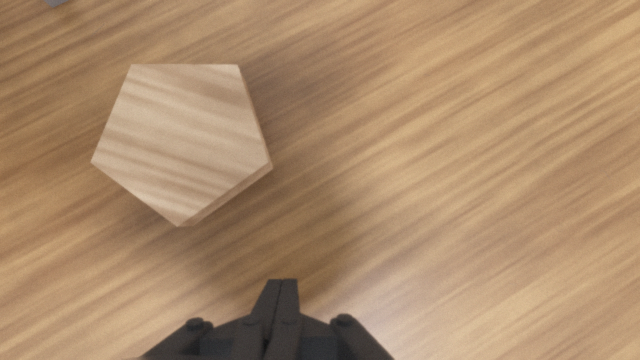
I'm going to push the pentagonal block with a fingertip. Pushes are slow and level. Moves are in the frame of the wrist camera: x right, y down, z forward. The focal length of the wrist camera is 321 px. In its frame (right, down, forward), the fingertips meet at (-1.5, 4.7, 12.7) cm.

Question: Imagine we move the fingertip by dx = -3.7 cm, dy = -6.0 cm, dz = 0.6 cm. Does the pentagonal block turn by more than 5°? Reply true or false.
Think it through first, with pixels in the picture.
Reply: The push goes from (282, 299) to (196, 148).
In the picture, it goes mostly up.
The center of mass is at (189, 139).
The push's line passes through the center of mass.
Pushing up, through the center of mass, slides it with almost no turn.
Answer: false

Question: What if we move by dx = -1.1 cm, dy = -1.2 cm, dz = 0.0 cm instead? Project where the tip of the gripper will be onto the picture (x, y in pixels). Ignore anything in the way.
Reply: (255, 269)
